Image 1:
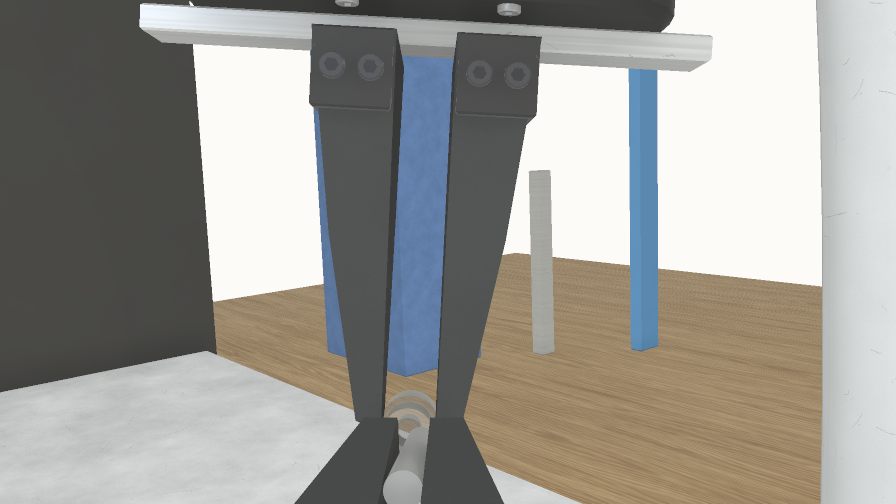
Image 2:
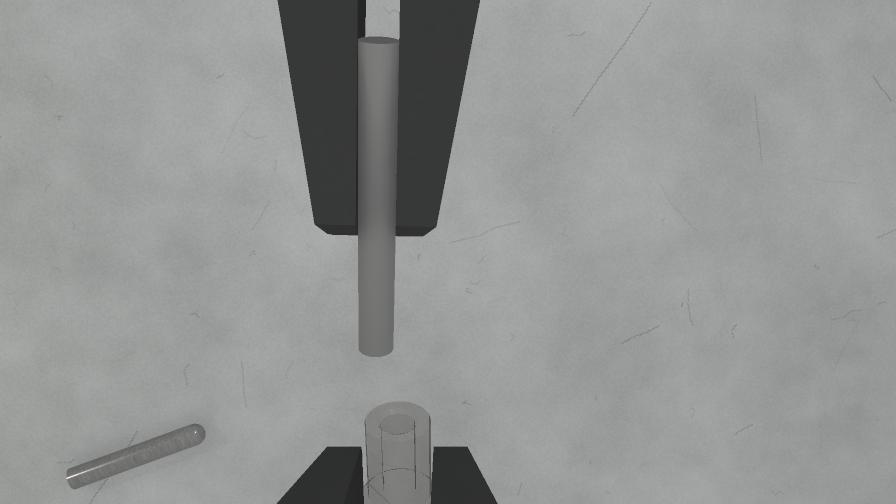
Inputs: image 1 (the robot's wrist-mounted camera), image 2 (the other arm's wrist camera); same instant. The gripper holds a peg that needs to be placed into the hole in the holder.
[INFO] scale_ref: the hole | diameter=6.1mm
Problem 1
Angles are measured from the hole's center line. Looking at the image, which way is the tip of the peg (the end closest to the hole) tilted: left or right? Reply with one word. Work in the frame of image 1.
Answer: right
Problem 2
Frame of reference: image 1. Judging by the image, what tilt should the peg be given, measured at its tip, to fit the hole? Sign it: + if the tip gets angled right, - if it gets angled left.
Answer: -2°
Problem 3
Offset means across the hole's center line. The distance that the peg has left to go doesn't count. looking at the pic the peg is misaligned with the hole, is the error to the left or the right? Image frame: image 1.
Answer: to the right
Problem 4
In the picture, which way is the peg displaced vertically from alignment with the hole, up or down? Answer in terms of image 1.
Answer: Up
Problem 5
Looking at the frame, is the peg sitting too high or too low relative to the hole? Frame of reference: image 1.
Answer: Too high
